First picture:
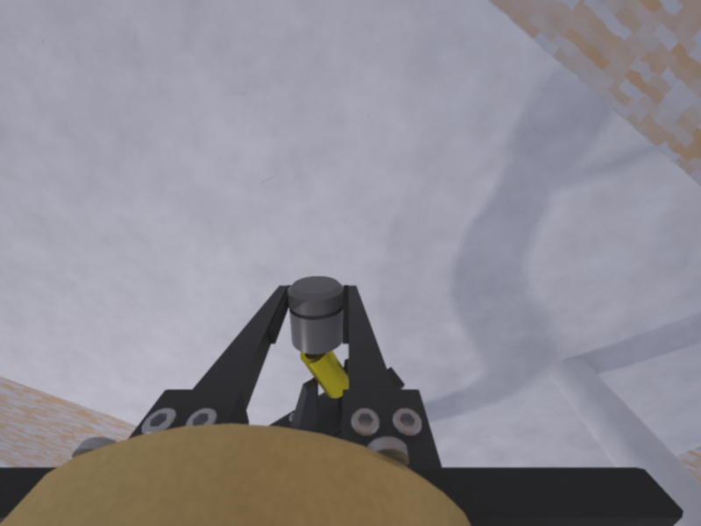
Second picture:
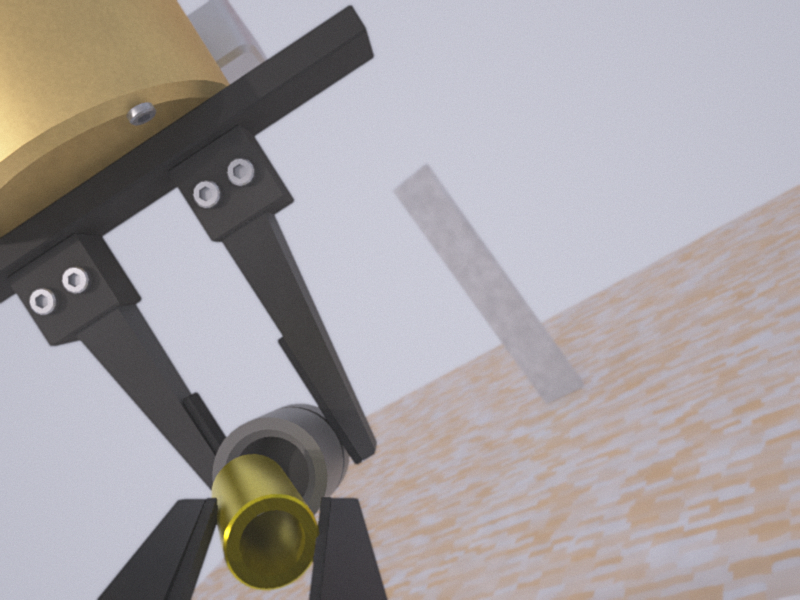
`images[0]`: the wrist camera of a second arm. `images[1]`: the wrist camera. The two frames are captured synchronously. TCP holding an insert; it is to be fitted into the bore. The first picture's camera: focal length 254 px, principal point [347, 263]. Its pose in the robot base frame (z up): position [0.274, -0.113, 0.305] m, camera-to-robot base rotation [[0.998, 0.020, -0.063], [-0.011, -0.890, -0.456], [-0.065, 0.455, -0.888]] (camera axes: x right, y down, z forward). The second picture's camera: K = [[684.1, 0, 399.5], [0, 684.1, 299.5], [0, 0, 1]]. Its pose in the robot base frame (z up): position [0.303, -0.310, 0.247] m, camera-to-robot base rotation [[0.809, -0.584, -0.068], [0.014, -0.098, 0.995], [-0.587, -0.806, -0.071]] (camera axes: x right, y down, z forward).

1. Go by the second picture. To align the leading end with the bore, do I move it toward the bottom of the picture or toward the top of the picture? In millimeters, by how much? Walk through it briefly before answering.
Leading end at [250, 492], bore at [269, 476]
Gap along the axis ≈ 6.4 mm
Pushed straight in, it lands at [261, 483]
Its miss has a component of 6.9 px toward the bottom of the picture
Scale that way ≈ 5.52 px/mm
Offset = 6.9 / 5.52 = 1.3 mm
Final answer: up, 1.3 mm
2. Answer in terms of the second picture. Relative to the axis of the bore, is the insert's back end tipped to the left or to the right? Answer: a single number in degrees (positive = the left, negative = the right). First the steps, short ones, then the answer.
Leading end at [250, 492]
20 mm back along its center line: [265, 526]
If it were straight, that would be at [205, 525]
The difference has a component of 56.0 px to the right
At about 6.66 px/mm, that's 56.0 / 6.66 = 8.4 mm
Its back end leans asin(8.4 / 20) = 25° that way, so its leading end points to the left
Final answer: -25
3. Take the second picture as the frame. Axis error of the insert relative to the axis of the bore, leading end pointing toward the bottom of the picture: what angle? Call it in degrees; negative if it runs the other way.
-1
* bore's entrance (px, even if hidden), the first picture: [317, 337]
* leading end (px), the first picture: [314, 349]
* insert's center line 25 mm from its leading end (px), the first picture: [335, 382]
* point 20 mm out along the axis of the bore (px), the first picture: [319, 376]
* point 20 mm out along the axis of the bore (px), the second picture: [230, 505]
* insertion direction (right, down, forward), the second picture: [0.11, 0.03, 0.99]
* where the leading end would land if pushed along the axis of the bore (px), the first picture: [313, 336]
